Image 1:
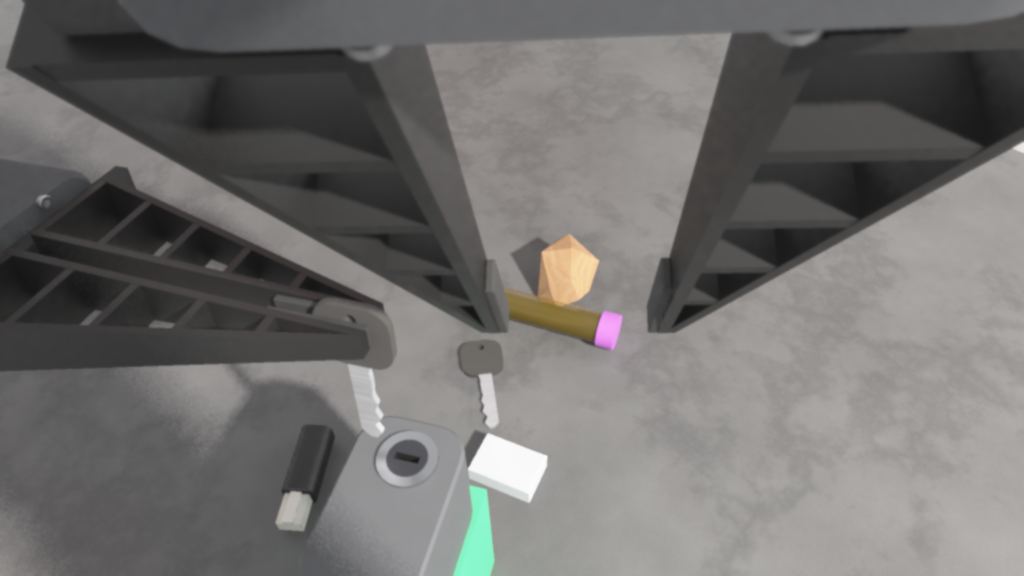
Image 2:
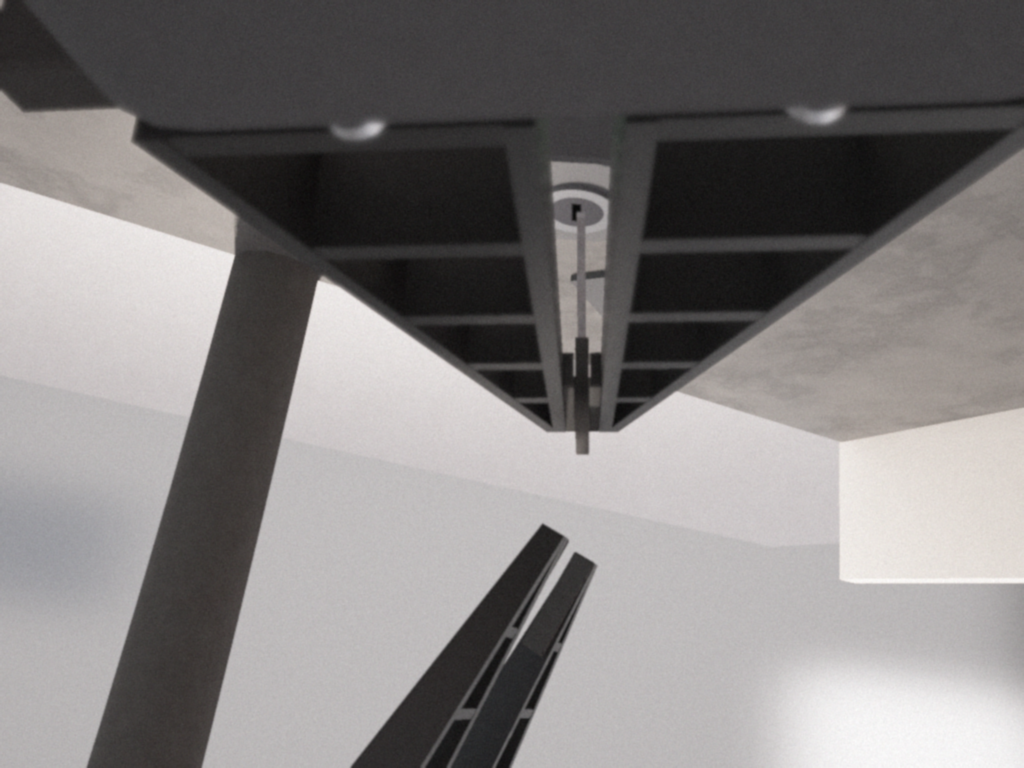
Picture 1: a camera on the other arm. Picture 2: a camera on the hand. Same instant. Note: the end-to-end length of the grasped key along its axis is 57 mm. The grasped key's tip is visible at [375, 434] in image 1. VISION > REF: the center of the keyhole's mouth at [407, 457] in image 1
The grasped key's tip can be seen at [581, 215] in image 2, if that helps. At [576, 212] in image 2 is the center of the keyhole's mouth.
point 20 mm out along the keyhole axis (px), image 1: [398, 424]
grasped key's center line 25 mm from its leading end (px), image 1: [365, 382]
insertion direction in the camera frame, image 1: [0.03, 0.69, 0.73]
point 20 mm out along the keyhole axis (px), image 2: [568, 283]
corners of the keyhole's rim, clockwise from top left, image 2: [571, 203], [581, 203], [581, 221], [571, 220]
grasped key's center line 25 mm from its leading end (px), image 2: [581, 311]
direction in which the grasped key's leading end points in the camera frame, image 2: [0.02, -0.95, 0.33]
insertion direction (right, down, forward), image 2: [0.13, -0.94, 0.31]
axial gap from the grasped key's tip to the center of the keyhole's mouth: 7.0 mm
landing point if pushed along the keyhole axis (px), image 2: [583, 189]
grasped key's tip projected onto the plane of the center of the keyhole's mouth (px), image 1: [379, 445]

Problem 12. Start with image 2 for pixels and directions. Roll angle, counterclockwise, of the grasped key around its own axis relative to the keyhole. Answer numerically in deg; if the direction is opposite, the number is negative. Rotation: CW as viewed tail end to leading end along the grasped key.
0.0

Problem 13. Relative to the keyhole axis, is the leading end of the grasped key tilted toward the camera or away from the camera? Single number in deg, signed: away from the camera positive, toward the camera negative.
0.7

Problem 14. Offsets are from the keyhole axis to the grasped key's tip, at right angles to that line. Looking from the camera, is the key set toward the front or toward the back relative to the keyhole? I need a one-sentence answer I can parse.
It is set toward the front.

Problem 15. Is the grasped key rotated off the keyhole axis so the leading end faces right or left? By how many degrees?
6.0° left

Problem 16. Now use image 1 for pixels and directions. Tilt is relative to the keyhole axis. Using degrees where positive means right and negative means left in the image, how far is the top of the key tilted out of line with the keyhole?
3.2°
